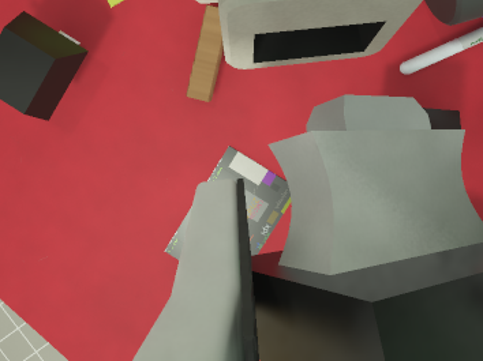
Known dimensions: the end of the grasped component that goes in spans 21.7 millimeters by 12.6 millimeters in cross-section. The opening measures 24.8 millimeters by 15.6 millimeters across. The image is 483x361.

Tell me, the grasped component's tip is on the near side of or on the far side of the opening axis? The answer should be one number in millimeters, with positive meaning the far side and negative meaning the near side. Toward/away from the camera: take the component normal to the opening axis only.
9.8
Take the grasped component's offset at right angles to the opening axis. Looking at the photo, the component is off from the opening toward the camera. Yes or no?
No
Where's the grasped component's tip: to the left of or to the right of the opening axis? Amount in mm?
Right, 7.2 mm
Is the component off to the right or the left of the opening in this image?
The right
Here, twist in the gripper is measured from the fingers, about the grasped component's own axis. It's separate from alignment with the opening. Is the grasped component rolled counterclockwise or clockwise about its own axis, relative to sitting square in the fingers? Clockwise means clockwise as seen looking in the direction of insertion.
Clockwise
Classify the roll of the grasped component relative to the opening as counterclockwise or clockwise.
Clockwise
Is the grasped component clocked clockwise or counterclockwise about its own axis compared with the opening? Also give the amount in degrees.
Clockwise, 24.7°
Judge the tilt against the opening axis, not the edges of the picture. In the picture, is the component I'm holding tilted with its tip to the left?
No
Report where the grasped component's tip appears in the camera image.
(363, 102)
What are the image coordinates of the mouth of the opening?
(314, 43)
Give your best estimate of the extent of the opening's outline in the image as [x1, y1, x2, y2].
[252, 21, 386, 63]
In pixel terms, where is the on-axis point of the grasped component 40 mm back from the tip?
(405, 332)
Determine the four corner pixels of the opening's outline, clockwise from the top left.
(254, 34), (386, 21), (363, 51), (252, 63)
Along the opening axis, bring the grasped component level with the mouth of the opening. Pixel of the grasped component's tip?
(352, 52)
